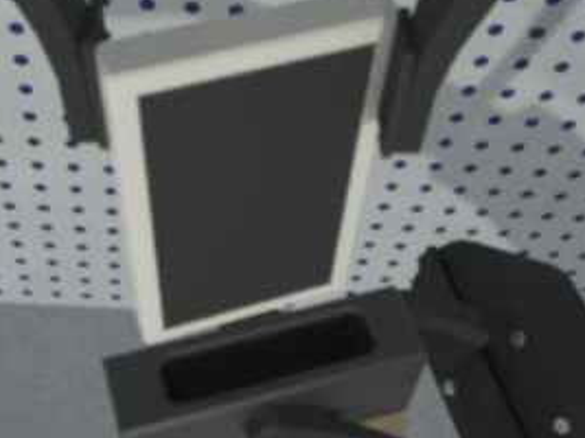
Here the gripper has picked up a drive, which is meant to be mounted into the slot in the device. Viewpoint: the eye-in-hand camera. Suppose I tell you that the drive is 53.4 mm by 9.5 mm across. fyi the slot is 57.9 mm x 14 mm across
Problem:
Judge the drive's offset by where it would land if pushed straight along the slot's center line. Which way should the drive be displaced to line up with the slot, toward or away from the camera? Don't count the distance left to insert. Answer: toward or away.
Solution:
toward

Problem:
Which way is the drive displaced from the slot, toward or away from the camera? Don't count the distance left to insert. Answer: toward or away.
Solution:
away

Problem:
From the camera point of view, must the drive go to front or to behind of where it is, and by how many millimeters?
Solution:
To front, 6 mm

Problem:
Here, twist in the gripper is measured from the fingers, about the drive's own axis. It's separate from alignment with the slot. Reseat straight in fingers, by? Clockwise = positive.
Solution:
+20.3°

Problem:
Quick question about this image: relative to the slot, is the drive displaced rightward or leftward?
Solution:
It's displaced leftward.

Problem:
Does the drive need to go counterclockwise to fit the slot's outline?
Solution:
No
